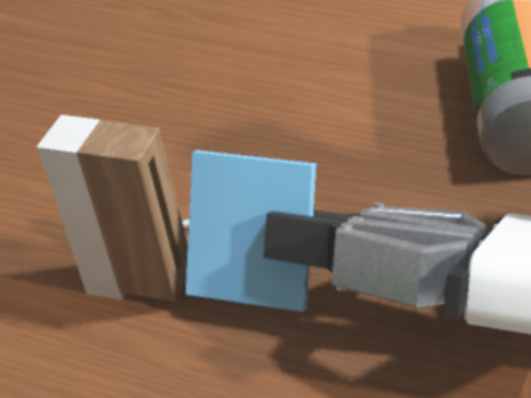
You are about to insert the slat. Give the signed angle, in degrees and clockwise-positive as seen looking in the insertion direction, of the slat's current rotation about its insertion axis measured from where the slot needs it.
+33°

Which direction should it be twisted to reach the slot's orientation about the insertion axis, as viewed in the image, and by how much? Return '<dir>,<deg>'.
counterclockwise,33

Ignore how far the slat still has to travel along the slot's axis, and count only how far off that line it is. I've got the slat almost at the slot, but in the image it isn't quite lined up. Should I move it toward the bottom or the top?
top

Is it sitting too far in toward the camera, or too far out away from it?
Too far out away from it

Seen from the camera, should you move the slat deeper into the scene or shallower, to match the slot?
Shallower
